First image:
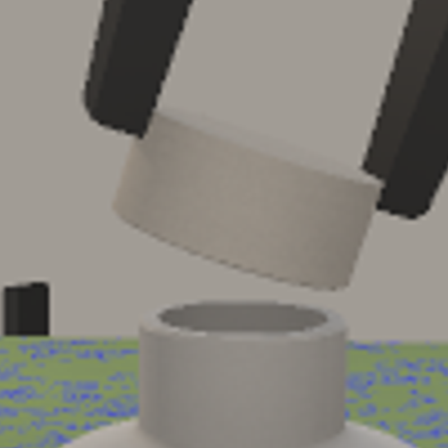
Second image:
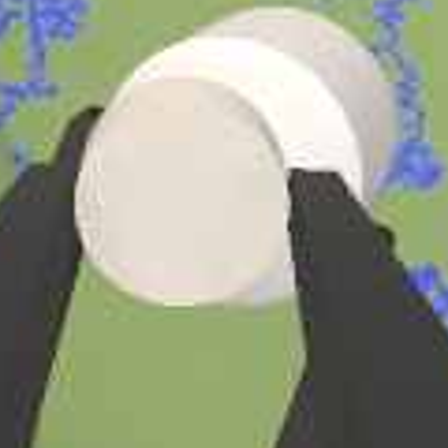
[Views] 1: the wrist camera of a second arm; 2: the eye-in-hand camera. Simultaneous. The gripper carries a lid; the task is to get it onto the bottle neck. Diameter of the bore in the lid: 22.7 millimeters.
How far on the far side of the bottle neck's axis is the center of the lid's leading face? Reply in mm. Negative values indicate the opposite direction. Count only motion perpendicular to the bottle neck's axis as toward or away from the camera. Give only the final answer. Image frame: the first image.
6

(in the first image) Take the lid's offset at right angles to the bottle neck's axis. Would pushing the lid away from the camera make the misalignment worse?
Yes
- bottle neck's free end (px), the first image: [243, 317]
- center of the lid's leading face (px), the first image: [229, 246]
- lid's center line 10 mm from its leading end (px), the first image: [259, 157]
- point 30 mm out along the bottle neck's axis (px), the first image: [246, 24]
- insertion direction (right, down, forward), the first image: [-0.01, 0.99, 0.12]
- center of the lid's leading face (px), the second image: [182, 172]
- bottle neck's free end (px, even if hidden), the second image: [193, 203]
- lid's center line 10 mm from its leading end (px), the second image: [181, 201]
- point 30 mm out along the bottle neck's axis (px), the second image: [117, 275]
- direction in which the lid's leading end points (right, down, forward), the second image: [0.02, -0.19, 0.98]
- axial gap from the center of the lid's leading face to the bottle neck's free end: 6 mm
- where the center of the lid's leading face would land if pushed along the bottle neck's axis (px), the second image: [196, 160]
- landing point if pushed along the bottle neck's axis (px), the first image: [229, 306]

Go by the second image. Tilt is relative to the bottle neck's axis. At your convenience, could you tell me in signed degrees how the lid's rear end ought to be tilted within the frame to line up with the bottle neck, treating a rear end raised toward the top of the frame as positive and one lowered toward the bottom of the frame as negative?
+6°

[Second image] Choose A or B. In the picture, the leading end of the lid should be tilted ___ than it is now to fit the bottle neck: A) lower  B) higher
A

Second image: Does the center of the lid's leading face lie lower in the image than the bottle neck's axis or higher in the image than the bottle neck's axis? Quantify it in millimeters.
higher, 6 mm
